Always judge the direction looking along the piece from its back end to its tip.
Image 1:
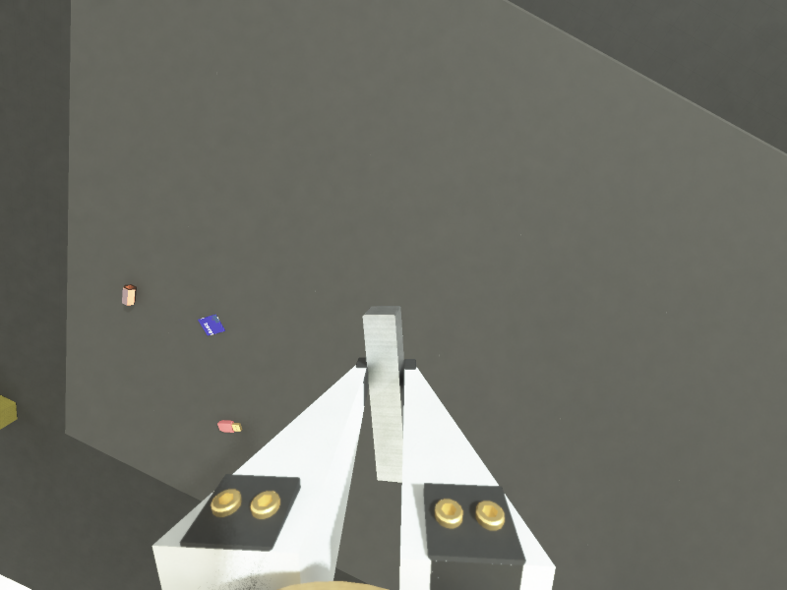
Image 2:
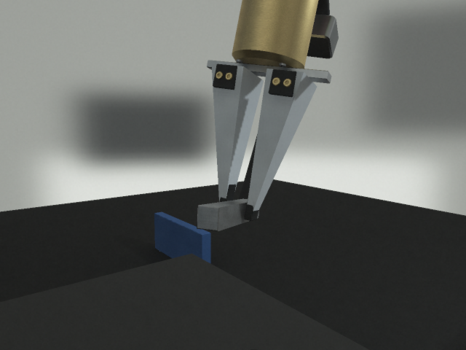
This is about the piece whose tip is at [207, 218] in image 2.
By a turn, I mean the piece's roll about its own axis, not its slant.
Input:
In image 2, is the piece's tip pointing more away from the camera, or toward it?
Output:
Toward
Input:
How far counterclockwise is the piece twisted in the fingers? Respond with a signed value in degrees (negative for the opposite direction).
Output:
-9
